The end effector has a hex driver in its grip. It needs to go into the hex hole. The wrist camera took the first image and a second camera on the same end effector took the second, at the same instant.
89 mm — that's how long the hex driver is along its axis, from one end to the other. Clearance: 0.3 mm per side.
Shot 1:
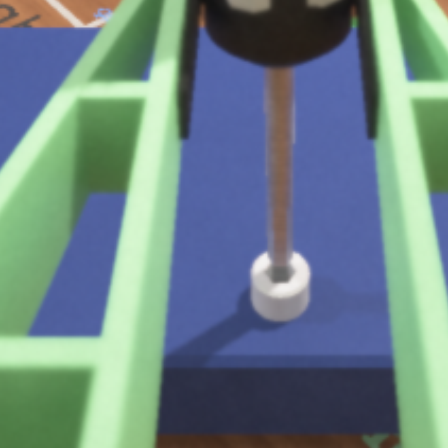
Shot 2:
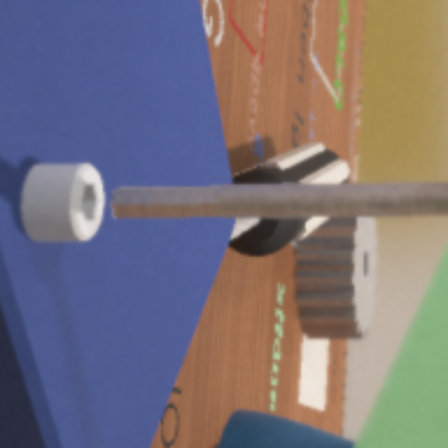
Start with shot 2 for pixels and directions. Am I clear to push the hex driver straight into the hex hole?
Yes. It's lined up and straight, so slide it straight in.
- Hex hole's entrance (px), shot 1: (280, 270)
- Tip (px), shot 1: (280, 258)
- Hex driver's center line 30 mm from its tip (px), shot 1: (278, 67)
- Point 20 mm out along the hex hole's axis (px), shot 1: (280, 151)
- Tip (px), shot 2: (116, 202)
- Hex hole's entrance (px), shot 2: (90, 202)
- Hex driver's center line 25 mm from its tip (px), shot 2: (384, 199)
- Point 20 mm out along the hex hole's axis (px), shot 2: (304, 201)
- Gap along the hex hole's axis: 2.4 mm
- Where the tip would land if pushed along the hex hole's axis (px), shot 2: (90, 202)
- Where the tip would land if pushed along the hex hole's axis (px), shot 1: (280, 271)
